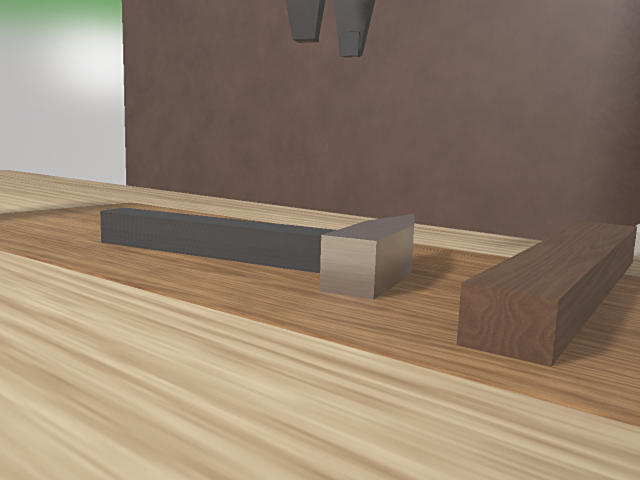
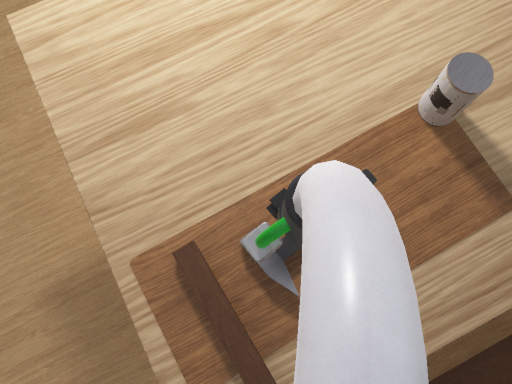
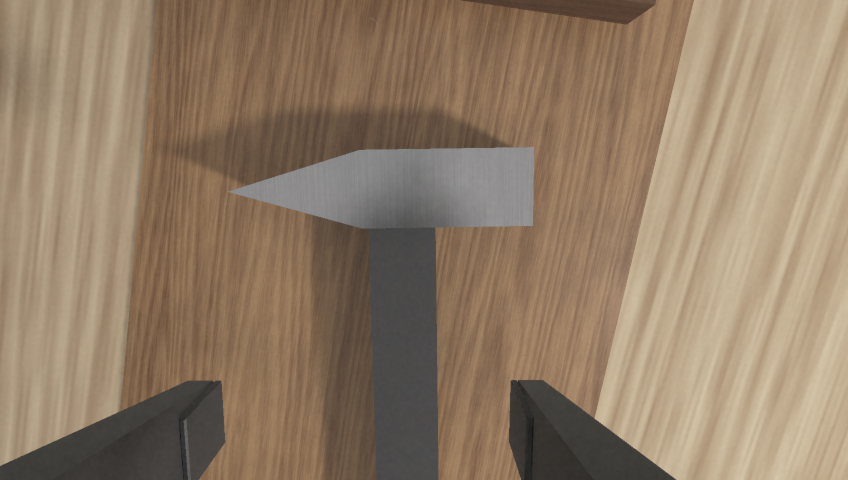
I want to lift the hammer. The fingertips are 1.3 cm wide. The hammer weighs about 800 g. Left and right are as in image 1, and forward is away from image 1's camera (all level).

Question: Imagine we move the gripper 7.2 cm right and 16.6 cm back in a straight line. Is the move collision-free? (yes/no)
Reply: yes
